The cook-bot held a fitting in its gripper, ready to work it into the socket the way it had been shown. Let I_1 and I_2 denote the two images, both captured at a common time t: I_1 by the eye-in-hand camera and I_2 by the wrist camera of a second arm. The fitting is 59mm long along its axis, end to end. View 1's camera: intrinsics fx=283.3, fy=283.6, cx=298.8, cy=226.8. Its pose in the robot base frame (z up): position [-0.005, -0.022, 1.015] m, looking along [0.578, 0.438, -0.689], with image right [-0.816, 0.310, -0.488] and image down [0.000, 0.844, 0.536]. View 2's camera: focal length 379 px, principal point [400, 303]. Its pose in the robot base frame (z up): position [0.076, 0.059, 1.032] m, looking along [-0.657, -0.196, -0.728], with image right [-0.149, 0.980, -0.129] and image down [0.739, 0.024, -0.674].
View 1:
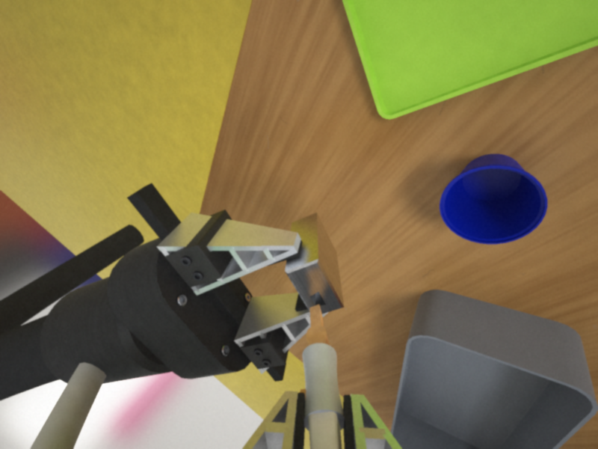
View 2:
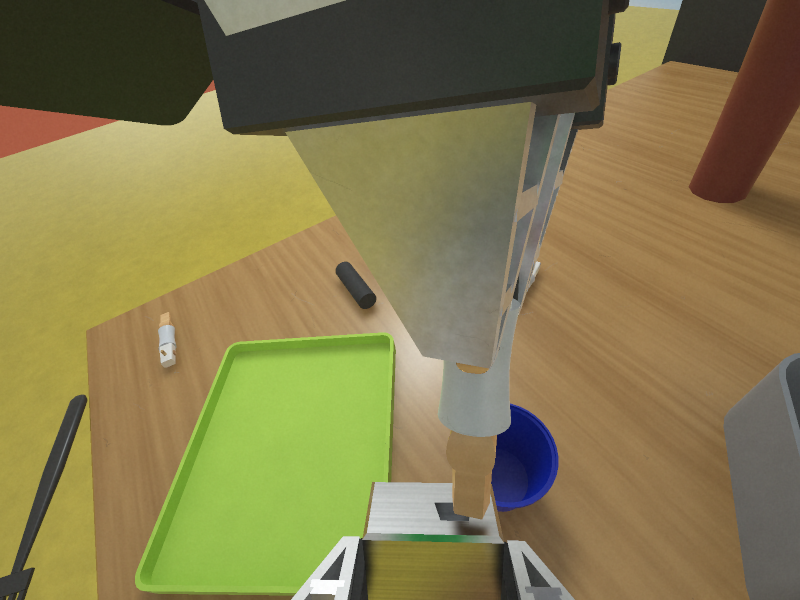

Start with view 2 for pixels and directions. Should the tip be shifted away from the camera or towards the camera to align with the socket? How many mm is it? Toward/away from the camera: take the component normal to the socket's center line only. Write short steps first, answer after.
View 2: tip at [469, 508], socket at [453, 511]
View 1: tip at [316, 311], socket at [317, 299]
Let g be the gap along the axis, d the offset away from view 2's camera, and s the offset to the right in view 2
s ≈ 3.0 mm
In view 2 it looks 0.7 mm out along the axis: 0.67 g + 0.74 d - 0.02 s = 0.7
In view 1 it looks 4.5 mm out along the axis: 0.68 g - 0.22 d + 0.7 s = 4.5
Solving: g = 3.0 mm, d = -1.7 mm
Answer: Away, 1.7 mm

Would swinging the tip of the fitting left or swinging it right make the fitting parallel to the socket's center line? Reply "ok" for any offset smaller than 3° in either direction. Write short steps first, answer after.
Tip at [469, 508]
20 mm back along its center line: [473, 417]
If it were straight, that would be at [471, 420]
The difference has a component of 2.4 px right
At about 5.84 px/mm, that's 2.4 / 5.84 = 0.4 mm
Its back end leans asin(0.4 / 20) = 1° that way, so its tip points left
Answer: ok

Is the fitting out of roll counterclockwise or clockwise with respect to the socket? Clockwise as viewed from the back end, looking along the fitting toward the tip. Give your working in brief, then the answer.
Across its tip, its midline runs from [450, 504] to [488, 512]
Matched to the socket, that would run from [450, 507] to [488, 509]
So it's rolled about 13° clockwise
Answer: Clockwise

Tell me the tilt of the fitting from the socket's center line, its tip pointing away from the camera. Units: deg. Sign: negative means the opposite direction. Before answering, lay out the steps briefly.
If it were straight, the fitting would be seen about 43° from end-on
It's seen about 45° from end-on
Its back end leans 45 - 43 = 2° away from the camera, so its tip points towards the camera
Answer: -2

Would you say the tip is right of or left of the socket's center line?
Right

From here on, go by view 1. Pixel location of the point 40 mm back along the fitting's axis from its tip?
[324, 417]

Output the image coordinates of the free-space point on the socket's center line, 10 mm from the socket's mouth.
[318, 318]

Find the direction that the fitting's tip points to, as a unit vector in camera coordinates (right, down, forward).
[0.00, -0.48, 0.88]

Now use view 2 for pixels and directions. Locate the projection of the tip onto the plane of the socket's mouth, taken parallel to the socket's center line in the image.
[469, 520]

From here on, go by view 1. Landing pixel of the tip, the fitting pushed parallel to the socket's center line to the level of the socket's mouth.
[315, 306]

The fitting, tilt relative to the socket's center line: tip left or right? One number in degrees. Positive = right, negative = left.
-3

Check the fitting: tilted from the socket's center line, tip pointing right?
No
